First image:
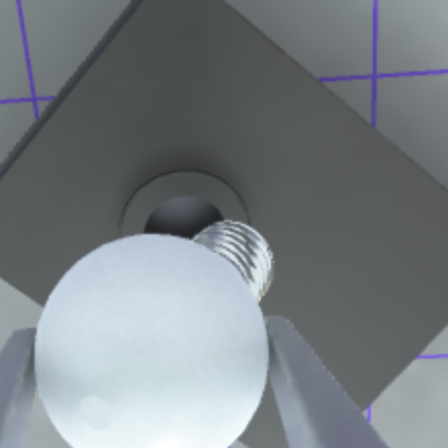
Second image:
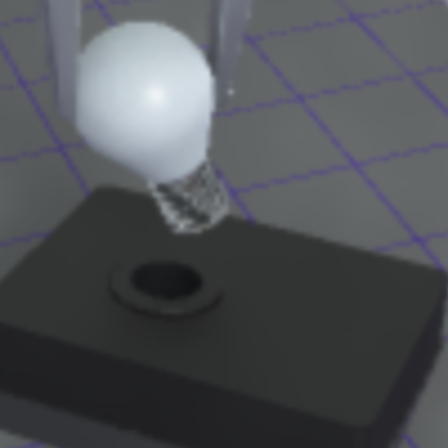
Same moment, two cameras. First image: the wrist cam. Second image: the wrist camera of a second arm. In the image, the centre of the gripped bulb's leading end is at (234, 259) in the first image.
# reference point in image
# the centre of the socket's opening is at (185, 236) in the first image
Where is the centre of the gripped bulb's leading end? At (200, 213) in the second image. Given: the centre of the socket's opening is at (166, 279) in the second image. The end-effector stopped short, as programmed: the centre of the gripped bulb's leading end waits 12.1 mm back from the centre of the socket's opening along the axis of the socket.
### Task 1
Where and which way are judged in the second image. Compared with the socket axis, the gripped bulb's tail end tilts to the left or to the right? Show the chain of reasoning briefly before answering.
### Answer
Leading end at (200, 213)
30 mm back along its center line: (133, 77)
If it were straight, that would be at (211, 57)
The difference has a component of 76.7 px to the left
At about 5.98 px/mm, that's 76.7 / 5.98 = 12.8 mm
Its tail end leans asin(12.8 / 30) = 25° that way, so its leading end points to the right
Answer: left
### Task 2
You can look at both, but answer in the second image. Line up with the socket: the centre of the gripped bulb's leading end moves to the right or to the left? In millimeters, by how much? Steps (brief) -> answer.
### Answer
Leading end at (200, 213), socket at (166, 279)
Gap along the axis ≈ 12.1 mm
Pushed straight in, it lands at (196, 272)
Its miss has a component of 28.8 px to the right
Scale that way ≈ 5.61 px/mm
Offset = 28.8 / 5.61 = 5.1 mm
Answer: left, 5.1 mm
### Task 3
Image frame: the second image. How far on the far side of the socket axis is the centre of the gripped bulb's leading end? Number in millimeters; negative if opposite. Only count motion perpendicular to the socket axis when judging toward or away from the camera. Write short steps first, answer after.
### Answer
The second image: leading end at (200, 213), socket at (166, 279)
The first image: leading end at (234, 259), socket at (185, 236)
Let g be the gap along the axis, d the offset away from the second image's camera, and s the offset to the right in the second image
s ≈ 5.1 mm
In the second image it looks 11.9 mm out along the axis: 0.85 g + 0.52 d - 0.01 s = 11.9
In the first image it looks 4.3 mm out along the axis: 0.39 g - 0.81 d + 0.43 s = 4.3
Solving: g = 12.1 mm, d = 3.2 mm
Answer: 3.2
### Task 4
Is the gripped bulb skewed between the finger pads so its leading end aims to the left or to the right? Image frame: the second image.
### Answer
right
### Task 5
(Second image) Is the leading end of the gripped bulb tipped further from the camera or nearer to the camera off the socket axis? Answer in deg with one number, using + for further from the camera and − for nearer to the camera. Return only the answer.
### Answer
7
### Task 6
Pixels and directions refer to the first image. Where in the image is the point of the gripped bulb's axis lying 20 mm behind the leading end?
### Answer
(176, 323)
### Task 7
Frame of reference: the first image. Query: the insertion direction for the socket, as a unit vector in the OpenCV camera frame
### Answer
[-0.06, -0.27, 0.96]
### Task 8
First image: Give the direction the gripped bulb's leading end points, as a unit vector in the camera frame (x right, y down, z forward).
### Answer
[0.39, -0.22, 0.90]
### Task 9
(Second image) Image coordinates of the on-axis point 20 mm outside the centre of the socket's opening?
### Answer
(173, 180)
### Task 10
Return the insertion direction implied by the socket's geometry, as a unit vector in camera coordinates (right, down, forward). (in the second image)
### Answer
[-0.05, 0.89, 0.45]
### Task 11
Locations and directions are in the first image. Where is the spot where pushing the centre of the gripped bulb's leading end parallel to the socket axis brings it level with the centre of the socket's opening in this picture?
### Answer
(224, 226)
